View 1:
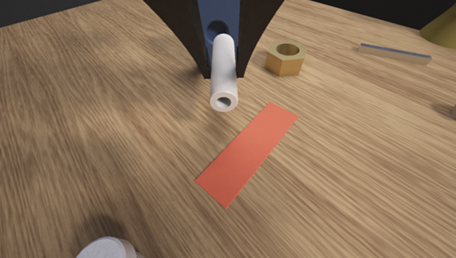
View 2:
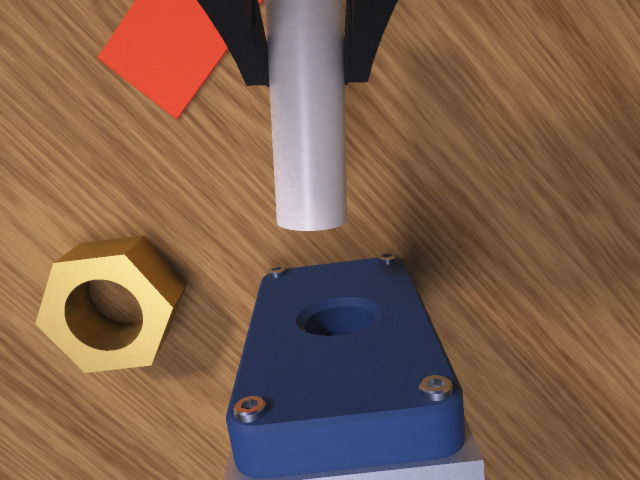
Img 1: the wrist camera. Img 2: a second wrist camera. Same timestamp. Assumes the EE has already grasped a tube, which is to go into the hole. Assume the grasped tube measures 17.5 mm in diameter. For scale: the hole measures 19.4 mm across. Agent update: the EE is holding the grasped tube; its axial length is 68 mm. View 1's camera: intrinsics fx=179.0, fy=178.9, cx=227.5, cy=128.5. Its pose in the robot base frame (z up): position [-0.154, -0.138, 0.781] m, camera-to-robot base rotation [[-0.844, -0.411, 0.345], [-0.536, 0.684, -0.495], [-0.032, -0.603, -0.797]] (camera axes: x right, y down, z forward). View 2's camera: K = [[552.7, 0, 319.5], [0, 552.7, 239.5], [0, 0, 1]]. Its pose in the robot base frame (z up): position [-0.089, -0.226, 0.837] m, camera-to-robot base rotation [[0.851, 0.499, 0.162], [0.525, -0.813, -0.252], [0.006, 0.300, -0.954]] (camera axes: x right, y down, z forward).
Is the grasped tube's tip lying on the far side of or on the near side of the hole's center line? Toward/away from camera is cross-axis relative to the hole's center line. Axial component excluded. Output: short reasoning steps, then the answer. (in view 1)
View 1: tip at (223, 44), hole at (217, 33)
View 2: tip at (311, 221), hole at (338, 315)
Let g be the gap along the axis, d the offset away from view 1's camera, and s the offset to the right in view 1
s ≈ 4.0 mm
In view 1 it looks 8.9 mm out along the axis: 0.42 g + 0.91 d - 0.02 s = 8.9
In view 2 it looks 23.9 mm out along the axis: 0.9 g + 0.42 d - 0.04 s = 23.9
Solving: g = 28.2 mm, d = -3.1 mm
Final answer: near side
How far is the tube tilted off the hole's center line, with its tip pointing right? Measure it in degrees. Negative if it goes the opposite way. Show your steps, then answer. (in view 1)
Tip at (223, 44)
50 mm back along its center line: (223, 83)
If it were straight, that would be at (230, 82)
The difference has a component of 7.3 px left
At about 1.51 px/mm, that's 7.3 / 1.51 = 4.8 mm
Its tail end leans asin(4.8 / 50) = 6° that way, so its tip points right
Final answer: +6
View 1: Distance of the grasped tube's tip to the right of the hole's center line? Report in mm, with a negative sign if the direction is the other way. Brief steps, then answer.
Tip at (223, 44), hole at (217, 33)
Gap along the axis ≈ 27.9 mm
Pushed straight in, it lands at (220, 29)
Its miss has a component of 4.2 px right
Scale that way ≈ 1.07 px/mm
Offset = 4.2 / 1.07 = 3.9 mm
Final answer: +3.9
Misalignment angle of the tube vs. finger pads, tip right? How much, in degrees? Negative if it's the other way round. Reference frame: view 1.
0
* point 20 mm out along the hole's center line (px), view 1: (218, 44)
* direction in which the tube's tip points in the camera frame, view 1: [-0.02, -0.80, 0.60]
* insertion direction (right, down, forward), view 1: [-0.11, -0.79, 0.60]
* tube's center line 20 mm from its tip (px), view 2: (309, 140)
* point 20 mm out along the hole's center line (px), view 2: (329, 245)
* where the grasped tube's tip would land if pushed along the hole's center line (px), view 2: (325, 322)
